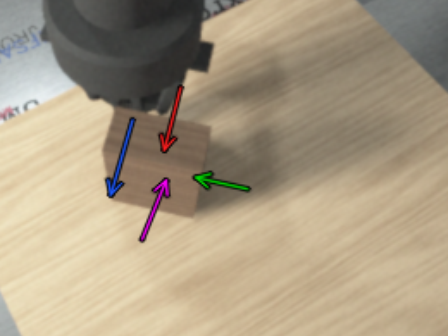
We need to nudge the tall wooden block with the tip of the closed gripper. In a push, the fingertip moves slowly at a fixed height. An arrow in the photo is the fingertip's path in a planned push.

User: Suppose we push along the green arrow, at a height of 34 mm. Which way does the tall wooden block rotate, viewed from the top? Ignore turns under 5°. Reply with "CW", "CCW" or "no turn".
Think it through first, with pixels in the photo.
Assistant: The push goes from (248, 189) to (196, 177).
In the photo, it goes mostly left.
The center of mass is at (157, 166).
The push's line passes through the center of mass.
Pushing left, through the center of mass, slides it with almost no turn.
Answer: no turn
